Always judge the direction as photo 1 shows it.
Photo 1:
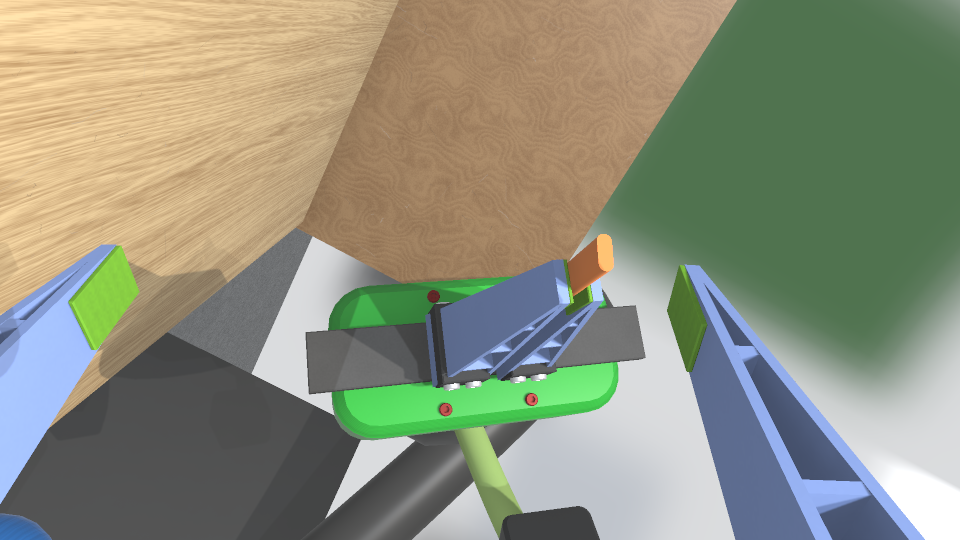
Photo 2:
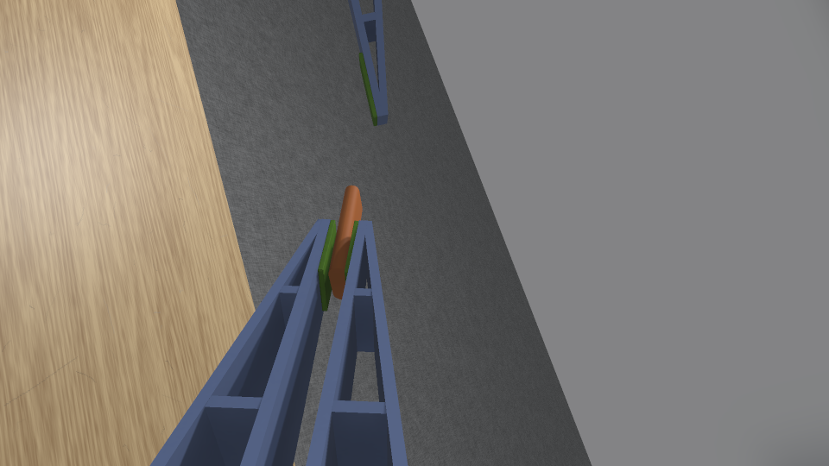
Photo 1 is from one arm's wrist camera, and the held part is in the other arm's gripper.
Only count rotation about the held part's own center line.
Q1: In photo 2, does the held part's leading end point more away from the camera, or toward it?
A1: Away

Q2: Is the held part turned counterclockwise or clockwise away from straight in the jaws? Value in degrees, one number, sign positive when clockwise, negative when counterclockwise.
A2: 6

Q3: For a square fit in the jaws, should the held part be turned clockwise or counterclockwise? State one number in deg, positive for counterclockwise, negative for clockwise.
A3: 6
